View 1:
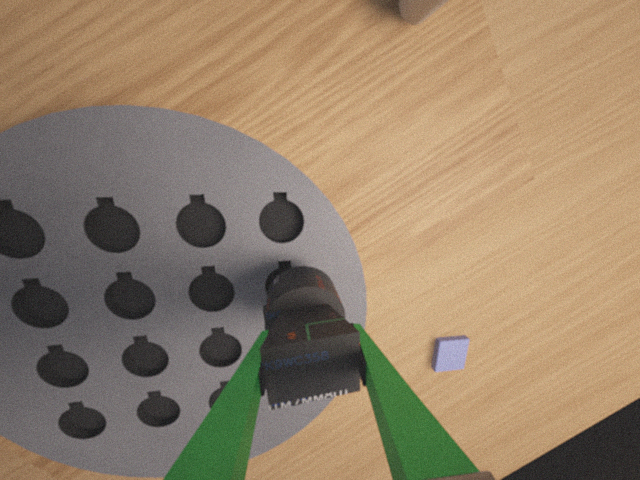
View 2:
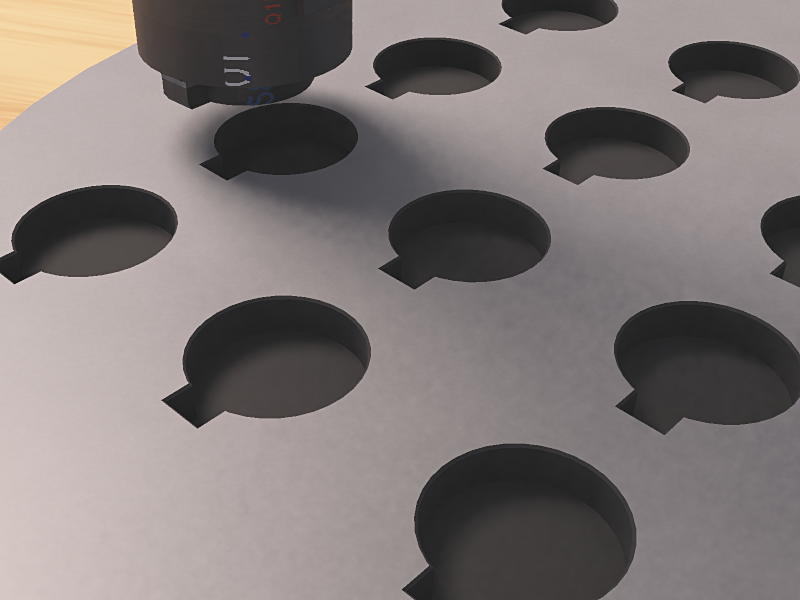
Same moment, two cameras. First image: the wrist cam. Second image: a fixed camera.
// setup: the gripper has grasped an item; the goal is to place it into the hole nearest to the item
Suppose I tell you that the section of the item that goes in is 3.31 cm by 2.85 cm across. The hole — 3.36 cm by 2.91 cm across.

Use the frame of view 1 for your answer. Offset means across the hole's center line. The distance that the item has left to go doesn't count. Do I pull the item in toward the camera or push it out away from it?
Push it out away from the camera, 0.9 mm.
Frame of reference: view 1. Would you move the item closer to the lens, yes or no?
No
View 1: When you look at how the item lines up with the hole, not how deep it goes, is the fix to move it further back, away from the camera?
Yes
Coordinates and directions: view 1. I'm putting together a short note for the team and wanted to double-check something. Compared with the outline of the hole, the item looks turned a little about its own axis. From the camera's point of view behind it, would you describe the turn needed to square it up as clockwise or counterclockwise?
Clockwise
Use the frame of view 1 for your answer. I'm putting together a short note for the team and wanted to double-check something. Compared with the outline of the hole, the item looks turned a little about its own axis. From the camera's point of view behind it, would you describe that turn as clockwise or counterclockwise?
Counterclockwise
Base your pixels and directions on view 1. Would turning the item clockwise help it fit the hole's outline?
Yes.
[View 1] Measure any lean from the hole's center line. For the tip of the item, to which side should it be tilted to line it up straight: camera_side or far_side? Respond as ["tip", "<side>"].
["tip", "far_side"]
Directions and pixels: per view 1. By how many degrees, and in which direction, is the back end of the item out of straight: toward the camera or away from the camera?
3°, away from the camera
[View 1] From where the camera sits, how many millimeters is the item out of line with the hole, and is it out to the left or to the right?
10.2 mm, to the right
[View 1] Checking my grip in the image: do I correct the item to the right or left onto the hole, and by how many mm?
Left, 10.2 mm
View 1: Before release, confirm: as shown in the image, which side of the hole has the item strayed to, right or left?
Right
